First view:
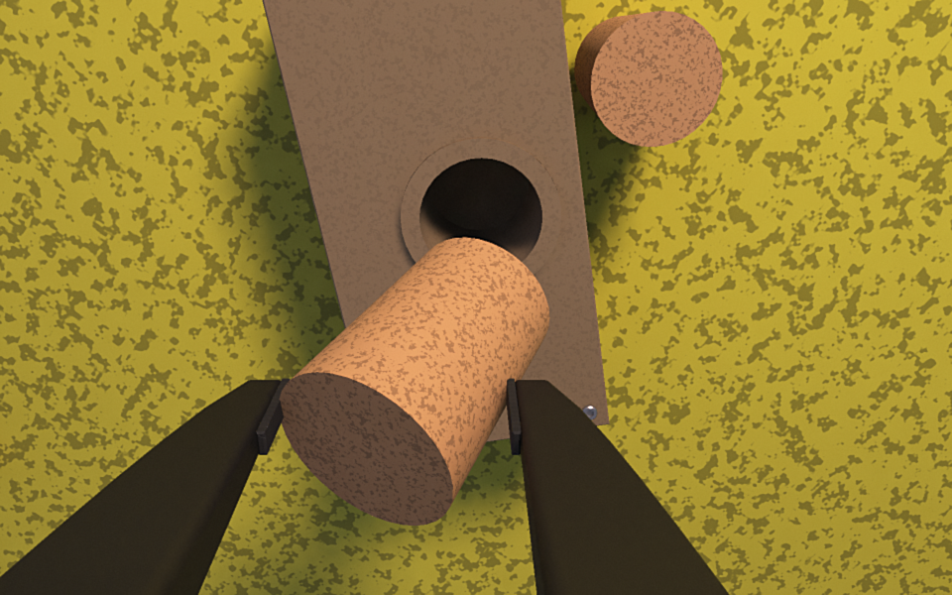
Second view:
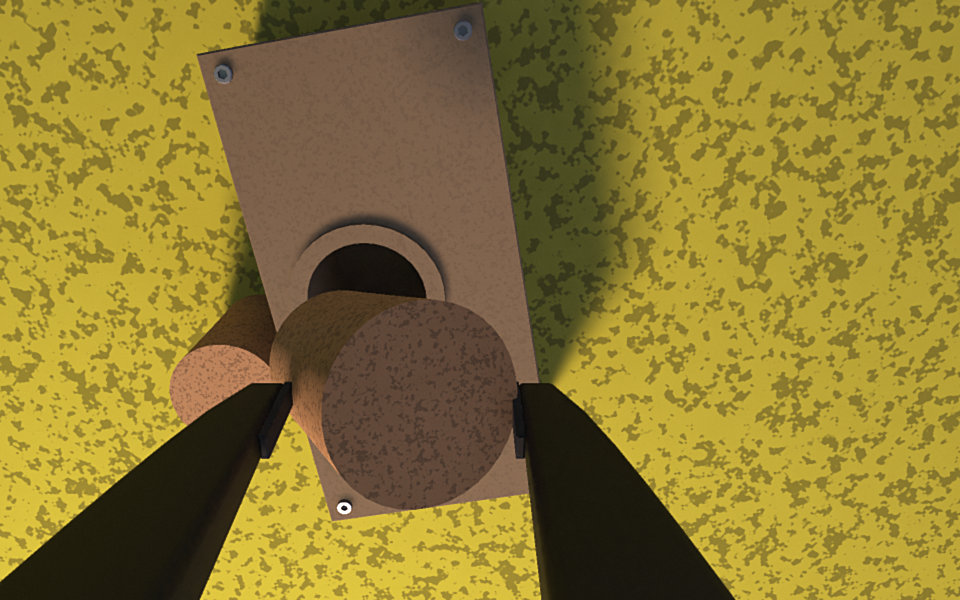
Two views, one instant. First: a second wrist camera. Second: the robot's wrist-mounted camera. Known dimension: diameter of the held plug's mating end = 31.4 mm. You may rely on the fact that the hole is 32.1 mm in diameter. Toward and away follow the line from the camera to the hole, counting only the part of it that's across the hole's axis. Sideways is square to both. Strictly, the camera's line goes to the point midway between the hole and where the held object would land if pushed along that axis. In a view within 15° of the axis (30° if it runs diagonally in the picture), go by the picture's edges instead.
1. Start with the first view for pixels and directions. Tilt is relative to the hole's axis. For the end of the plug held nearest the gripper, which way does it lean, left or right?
left
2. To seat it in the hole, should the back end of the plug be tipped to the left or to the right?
right
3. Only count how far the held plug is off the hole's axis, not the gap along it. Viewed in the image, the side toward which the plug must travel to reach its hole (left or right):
Right
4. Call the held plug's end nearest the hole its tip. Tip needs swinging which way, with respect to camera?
Away from the camera.
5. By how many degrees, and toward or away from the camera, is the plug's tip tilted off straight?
14.6 degrees, toward the camera.
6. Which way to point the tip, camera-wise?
Away from the camera.
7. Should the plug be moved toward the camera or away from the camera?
toward the camera
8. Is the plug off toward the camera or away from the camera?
away from the camera
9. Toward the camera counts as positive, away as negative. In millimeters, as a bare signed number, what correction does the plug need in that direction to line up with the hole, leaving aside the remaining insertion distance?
4.3
